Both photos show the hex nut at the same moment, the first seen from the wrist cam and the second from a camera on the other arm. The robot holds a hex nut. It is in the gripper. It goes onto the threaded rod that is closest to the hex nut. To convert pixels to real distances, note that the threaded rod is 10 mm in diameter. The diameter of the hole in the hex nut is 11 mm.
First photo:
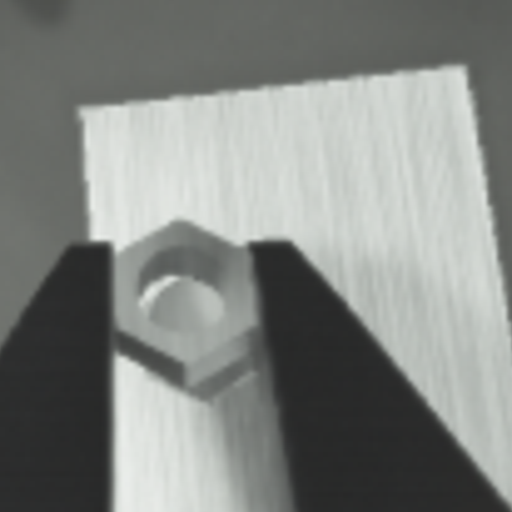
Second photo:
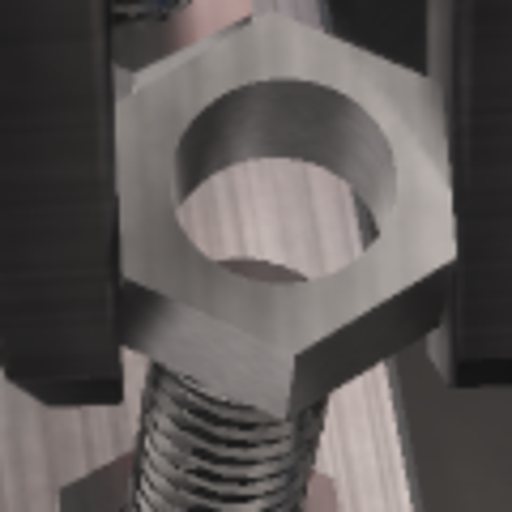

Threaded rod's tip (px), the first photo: (189, 316)
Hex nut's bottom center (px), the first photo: (182, 316)
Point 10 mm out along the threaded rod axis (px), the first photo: (184, 305)
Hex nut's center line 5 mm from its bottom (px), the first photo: (182, 300)
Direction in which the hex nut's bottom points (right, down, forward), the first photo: [0.08, 0.54, 0.84]
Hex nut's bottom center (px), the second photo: (273, 255)
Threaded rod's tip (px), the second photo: (249, 325)
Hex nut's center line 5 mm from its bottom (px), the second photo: (279, 211)
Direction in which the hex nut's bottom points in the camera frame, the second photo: [0.10, 0.27, 0.96]
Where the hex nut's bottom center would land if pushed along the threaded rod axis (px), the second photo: (261, 316)
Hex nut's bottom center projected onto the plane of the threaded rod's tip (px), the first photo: (184, 321)
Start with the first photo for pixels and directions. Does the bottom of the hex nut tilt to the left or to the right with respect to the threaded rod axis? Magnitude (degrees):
Left, 5 deg
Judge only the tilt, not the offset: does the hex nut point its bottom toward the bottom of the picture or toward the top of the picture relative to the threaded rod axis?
Down
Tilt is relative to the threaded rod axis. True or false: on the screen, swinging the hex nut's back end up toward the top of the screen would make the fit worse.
True
